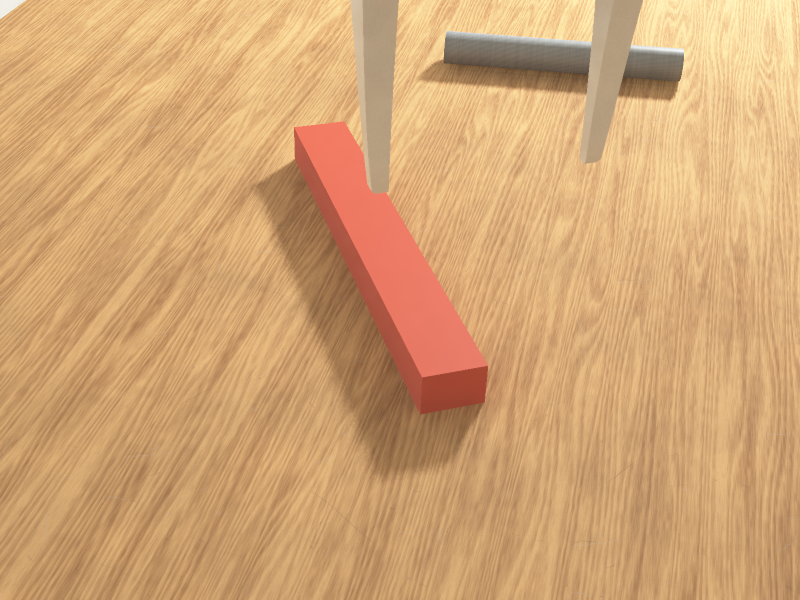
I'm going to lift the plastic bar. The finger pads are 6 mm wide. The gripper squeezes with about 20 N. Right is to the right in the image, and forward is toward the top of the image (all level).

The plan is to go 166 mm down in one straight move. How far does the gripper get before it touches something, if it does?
About 153 mm
